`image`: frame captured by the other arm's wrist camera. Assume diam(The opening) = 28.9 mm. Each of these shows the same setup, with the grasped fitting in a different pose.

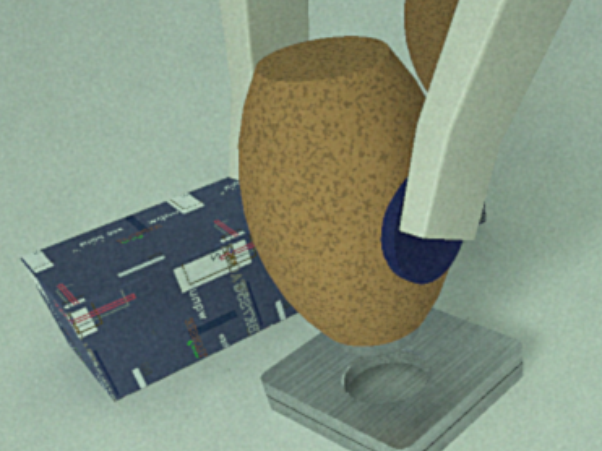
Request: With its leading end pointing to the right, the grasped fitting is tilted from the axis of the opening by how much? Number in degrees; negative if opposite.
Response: 0.0
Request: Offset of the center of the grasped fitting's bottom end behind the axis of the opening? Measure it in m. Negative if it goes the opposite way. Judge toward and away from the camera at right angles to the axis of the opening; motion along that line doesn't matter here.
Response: 0.0000
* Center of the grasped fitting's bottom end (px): [377, 332]
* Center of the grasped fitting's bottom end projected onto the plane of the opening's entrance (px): [386, 374]

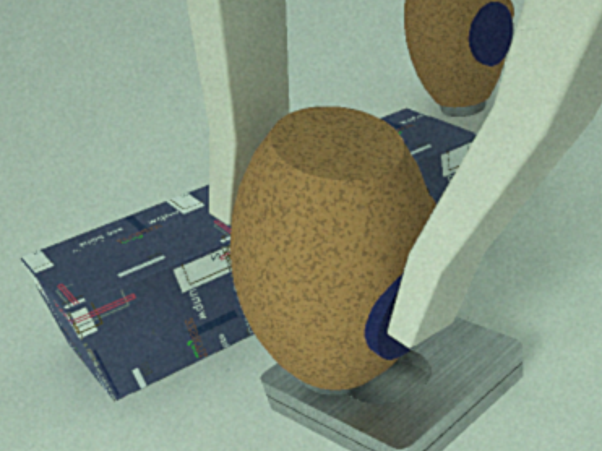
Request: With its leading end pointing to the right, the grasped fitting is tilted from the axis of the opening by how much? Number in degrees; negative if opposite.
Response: -11.4
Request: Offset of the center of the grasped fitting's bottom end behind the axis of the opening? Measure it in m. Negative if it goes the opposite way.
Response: 0.0058
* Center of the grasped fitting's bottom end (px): [333, 366]
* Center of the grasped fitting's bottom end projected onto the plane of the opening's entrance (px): [335, 375]

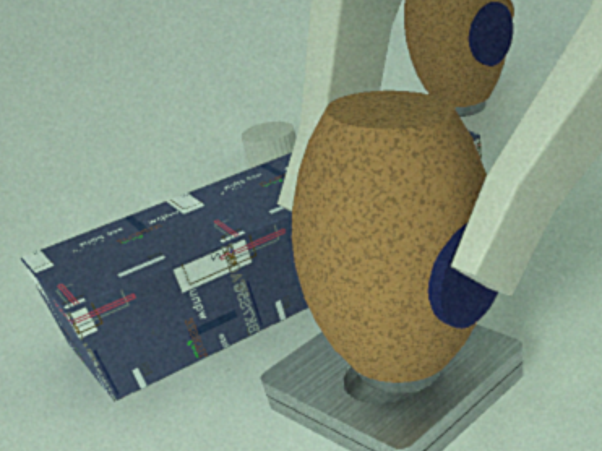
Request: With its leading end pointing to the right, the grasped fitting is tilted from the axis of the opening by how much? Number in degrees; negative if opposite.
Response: -7.1
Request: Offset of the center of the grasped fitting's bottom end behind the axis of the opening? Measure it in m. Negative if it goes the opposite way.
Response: -0.0039
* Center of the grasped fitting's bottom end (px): [399, 370]
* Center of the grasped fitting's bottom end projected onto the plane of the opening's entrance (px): [401, 379]

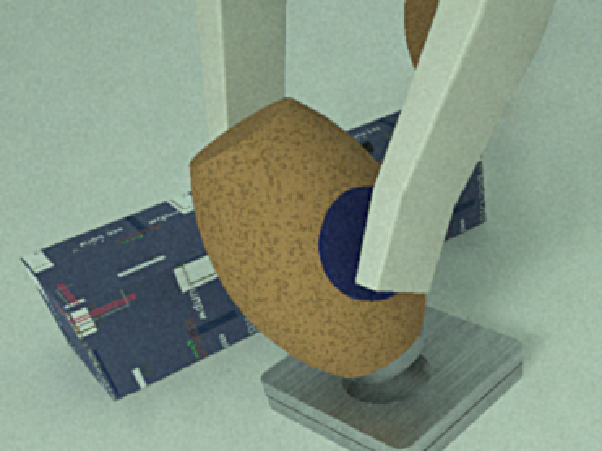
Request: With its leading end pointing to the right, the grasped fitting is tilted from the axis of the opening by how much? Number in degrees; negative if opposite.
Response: 20.0
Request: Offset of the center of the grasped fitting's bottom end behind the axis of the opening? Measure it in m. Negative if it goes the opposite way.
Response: 0.0013
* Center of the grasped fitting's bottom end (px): [388, 359]
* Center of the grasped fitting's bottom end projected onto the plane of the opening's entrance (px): [390, 371]

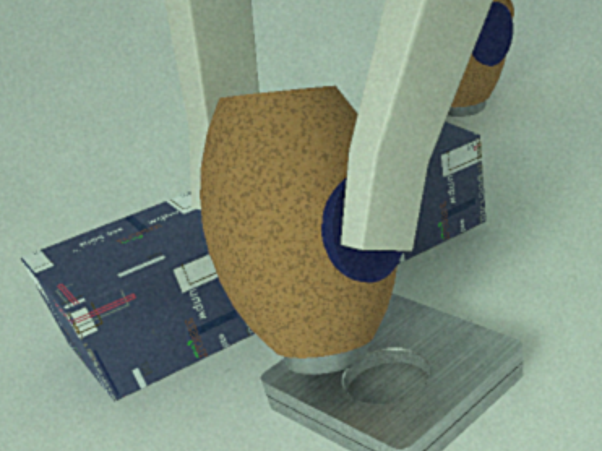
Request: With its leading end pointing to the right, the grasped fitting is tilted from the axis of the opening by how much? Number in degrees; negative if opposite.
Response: -3.6
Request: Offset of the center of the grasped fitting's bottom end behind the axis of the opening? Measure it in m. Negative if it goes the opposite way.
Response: 0.0069
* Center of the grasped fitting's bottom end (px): [327, 360]
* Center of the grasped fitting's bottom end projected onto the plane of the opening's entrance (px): [331, 374]

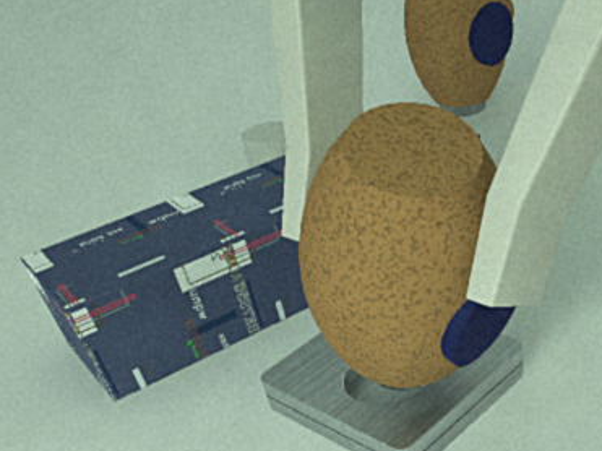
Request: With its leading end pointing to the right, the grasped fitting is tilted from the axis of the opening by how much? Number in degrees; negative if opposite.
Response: -8.0
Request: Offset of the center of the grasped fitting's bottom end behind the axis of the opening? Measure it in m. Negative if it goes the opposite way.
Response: -0.0017
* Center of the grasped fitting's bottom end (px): [401, 357]
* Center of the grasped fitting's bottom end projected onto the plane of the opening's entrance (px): [404, 374]

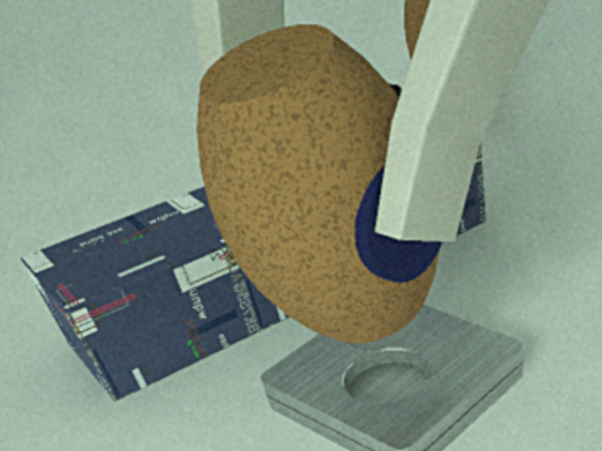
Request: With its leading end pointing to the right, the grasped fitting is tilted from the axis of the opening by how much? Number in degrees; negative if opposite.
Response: 10.4
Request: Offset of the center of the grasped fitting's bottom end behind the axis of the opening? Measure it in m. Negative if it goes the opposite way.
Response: -0.0020
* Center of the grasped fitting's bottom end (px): [380, 319]
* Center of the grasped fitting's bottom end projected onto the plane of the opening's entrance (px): [392, 377]

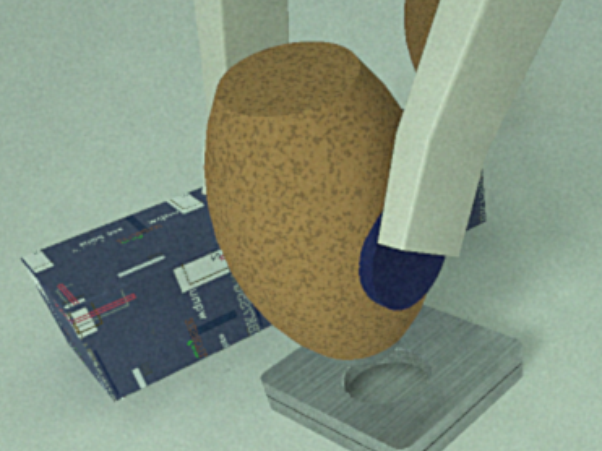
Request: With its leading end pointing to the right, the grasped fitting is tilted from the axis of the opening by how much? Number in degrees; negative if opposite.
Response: 2.5
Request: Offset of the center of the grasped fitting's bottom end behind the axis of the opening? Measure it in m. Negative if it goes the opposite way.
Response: -0.0042
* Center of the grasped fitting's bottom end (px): [361, 335]
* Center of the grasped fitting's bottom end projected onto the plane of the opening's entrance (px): [372, 385]
